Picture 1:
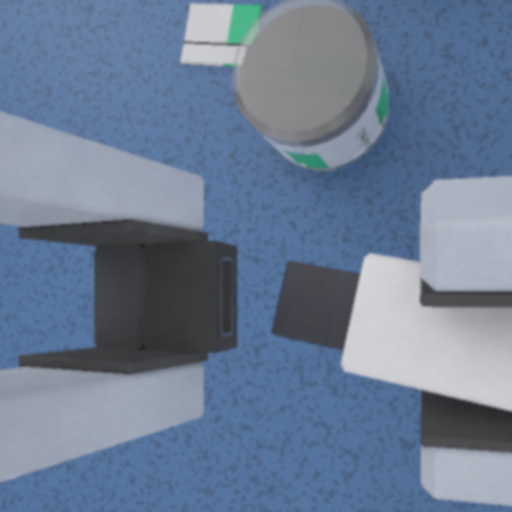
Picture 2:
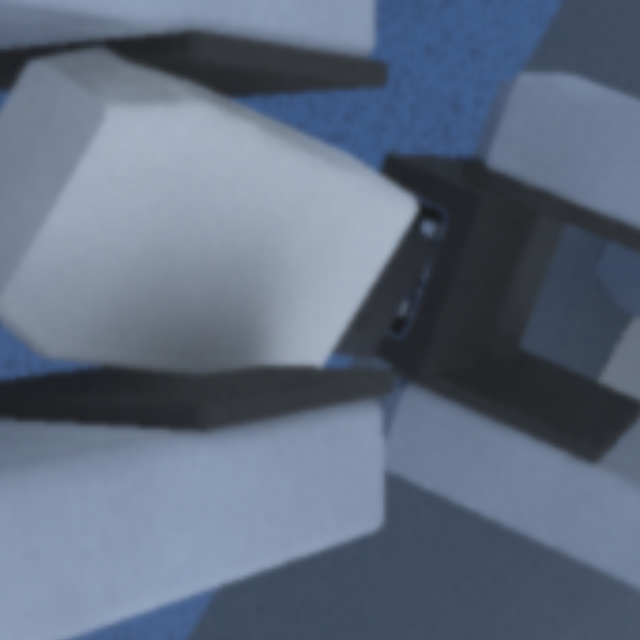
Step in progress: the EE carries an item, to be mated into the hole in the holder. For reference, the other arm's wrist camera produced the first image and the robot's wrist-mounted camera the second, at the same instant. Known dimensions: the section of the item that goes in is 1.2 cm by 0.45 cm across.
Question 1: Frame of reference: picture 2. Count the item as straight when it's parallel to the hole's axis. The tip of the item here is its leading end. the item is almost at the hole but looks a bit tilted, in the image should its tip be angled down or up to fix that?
its tip should be angled up.
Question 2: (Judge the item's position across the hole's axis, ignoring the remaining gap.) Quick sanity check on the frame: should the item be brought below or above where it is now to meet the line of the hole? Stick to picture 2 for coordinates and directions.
Above
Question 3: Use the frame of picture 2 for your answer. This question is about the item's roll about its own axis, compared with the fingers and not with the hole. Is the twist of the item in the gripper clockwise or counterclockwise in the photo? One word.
clockwise
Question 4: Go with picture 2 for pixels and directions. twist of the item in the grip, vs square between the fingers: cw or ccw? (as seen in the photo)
cw
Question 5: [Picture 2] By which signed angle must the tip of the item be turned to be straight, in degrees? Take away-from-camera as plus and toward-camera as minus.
-6°
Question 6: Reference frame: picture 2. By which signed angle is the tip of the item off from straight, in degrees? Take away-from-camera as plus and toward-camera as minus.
+6°
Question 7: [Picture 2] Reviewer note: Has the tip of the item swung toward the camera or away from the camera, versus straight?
The tip has swung 6° away from the camera.
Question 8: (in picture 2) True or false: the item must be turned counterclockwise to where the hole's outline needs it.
True
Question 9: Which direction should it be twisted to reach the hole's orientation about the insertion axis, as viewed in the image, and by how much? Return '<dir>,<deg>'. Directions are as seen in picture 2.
counterclockwise,8
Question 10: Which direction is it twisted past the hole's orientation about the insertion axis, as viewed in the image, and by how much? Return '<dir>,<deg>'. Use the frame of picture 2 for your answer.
clockwise,8
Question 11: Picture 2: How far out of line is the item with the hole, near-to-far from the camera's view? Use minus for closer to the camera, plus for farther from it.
-4.4 mm
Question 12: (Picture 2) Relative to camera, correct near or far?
Far
